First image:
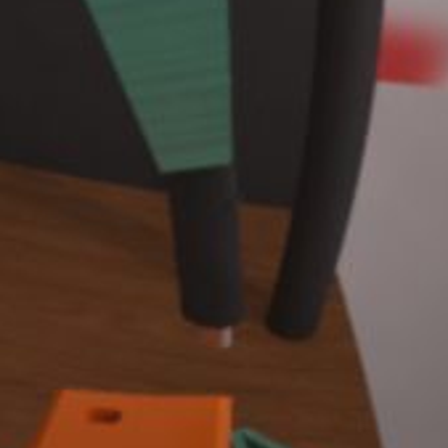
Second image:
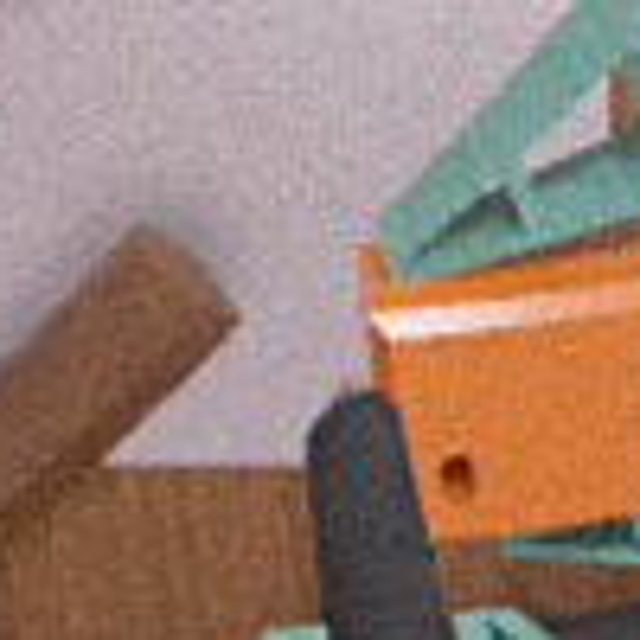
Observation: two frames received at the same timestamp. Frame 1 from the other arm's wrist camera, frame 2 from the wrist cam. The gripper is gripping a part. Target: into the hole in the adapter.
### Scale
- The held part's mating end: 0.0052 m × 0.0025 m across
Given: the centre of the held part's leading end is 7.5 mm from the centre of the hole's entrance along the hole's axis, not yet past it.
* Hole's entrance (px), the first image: [101, 415]
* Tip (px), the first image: [214, 341]
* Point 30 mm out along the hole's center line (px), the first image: [86, 239]
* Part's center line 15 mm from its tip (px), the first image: [207, 257]
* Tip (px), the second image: [346, 398]
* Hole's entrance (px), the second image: [458, 480]
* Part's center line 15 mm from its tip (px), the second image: [364, 512]
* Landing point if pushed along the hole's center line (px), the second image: [340, 353]
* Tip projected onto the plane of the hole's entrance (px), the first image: [213, 378]
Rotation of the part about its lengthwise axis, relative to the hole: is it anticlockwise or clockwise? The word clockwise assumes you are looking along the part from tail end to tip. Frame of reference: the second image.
Clockwise
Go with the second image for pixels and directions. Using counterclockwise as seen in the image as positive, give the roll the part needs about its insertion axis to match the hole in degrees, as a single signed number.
31.4
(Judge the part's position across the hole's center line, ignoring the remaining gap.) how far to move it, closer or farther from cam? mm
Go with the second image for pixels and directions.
farther, 16.1 mm
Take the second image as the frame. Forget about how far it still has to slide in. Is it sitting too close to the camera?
Yes
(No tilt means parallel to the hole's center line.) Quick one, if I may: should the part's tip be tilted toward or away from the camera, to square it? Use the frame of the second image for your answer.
Away
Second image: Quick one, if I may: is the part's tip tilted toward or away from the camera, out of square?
Toward
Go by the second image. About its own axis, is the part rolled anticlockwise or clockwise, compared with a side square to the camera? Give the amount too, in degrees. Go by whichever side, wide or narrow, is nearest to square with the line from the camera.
Hard to tell from this view: somewhere between 40.0 deg clockwise and 6.0 deg clockwise. I'd look again from closer, or from another side.
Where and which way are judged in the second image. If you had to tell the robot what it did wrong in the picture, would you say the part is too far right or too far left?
I'd say it's too far left.
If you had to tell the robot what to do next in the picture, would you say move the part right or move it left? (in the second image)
I'd say move it right.
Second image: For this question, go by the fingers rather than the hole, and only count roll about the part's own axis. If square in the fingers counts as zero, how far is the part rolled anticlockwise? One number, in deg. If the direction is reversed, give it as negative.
-31.5
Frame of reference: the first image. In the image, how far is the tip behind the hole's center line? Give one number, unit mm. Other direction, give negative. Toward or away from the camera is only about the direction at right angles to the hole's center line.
7.4
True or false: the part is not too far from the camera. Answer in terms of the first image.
False
